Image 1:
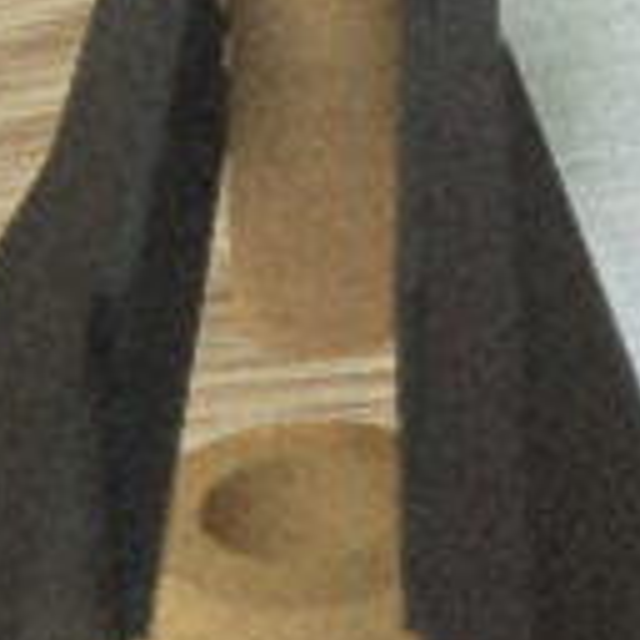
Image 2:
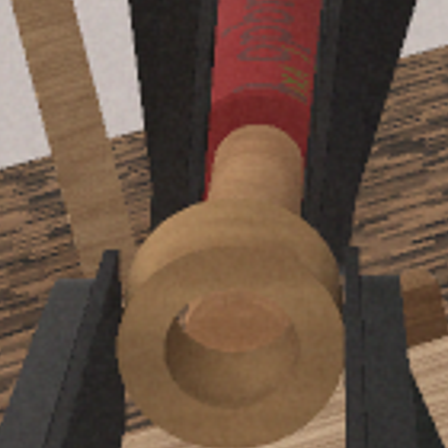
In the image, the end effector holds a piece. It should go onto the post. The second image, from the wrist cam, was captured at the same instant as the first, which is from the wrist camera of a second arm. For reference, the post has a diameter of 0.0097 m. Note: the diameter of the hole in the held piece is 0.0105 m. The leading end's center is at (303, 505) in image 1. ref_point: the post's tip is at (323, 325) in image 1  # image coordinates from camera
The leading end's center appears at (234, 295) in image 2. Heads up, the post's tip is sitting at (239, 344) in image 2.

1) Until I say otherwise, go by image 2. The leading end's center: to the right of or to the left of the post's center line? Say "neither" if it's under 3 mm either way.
neither
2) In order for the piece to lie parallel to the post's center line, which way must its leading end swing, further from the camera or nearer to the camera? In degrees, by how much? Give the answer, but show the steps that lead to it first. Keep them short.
Leading end at (234, 295)
10 mm back along its center line: (231, 355)
If it were straight, that would be at (227, 352)
The difference has a component of 3.1 px further from the camera
At about 11.78 px/mm, that's 3.1 / 11.78 = 0.3 mm
Its back end leans asin(0.3 / 10) = 2° that way, so its leading end points nearer to the camera
Final answer: 2° further
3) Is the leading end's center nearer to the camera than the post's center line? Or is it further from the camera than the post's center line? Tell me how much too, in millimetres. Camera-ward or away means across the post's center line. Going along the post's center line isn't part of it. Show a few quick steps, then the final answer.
Image 2: leading end at (234, 295), post at (239, 344)
Image 1: leading end at (303, 505), post at (323, 325)
Let g be the gap along the axis, d the offset away from image 2's camera, and s the offset to the right in image 2
s ≈ -0.8 mm
In image 2 it looks -3.9 mm out along the axis: 0.46 g + 0.89 d + 0.01 s = -3.9
In image 1 it looks 8.3 mm out along the axis: 0.91 g - 0.41 d + 0.01 s = 8.3
Solving: g = 5.8 mm, d = -7.4 mm
Final answer: 7.4 mm nearer
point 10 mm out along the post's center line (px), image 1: (325, 511)
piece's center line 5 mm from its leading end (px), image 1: (307, 600)
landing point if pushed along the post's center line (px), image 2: (238, 265)
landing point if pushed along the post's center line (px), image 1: (302, 390)
